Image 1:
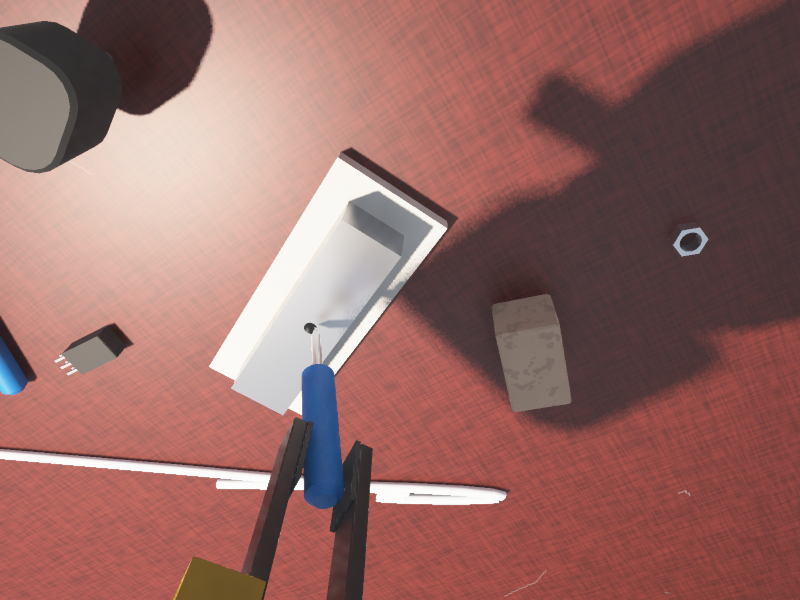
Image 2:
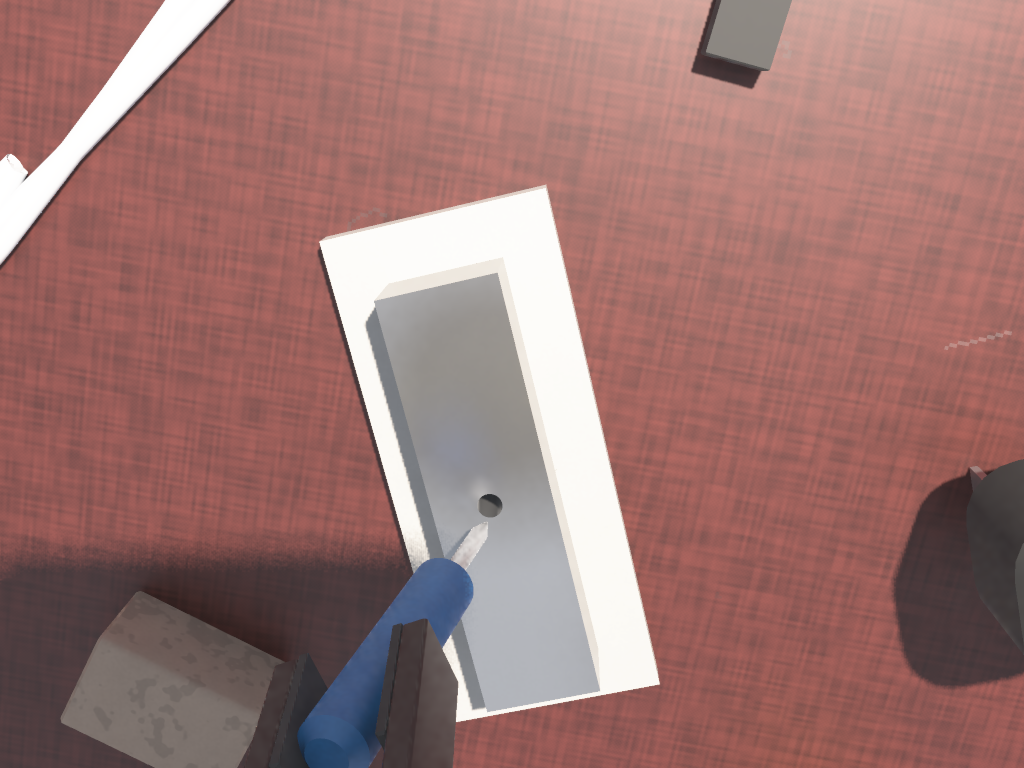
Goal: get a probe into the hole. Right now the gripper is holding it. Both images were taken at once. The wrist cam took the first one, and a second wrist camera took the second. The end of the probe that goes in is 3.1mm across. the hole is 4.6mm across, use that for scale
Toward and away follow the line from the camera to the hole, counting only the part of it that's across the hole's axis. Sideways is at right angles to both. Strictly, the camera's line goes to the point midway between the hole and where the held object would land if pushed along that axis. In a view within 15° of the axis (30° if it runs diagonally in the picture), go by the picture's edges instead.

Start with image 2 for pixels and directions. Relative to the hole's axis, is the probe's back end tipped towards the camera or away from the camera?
away

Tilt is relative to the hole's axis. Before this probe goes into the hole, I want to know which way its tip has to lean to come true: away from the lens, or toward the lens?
Away from the lens

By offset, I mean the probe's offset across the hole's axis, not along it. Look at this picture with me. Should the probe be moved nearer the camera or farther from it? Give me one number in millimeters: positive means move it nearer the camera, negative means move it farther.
+2.6 mm

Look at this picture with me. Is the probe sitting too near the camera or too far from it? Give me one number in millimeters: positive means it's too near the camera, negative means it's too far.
-2.6 mm

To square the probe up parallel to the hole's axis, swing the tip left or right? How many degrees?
left, 12°

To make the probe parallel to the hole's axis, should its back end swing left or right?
right
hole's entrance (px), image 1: (310, 328)
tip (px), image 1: (315, 327)
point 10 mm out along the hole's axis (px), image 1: (304, 345)
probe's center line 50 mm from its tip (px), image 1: (321, 445)
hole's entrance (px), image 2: (489, 505)
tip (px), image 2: (486, 522)
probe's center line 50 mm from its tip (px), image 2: (379, 680)
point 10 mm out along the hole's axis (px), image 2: (485, 527)
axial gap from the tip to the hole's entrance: 0.17 cm
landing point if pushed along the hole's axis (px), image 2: (487, 518)
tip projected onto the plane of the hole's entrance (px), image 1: (316, 325)

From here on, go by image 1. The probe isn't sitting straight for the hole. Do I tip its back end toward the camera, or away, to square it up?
Toward
